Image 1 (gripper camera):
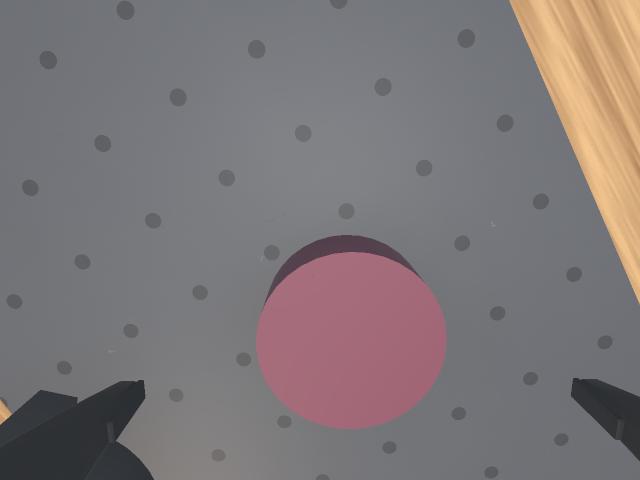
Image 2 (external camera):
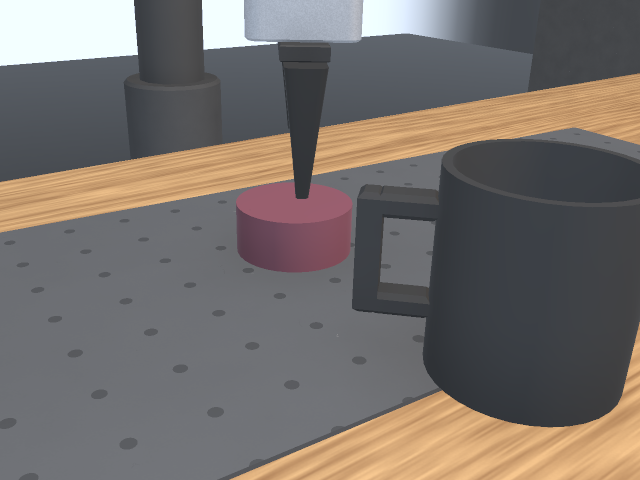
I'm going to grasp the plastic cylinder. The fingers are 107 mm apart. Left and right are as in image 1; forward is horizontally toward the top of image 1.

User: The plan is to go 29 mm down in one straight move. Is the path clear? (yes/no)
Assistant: yes
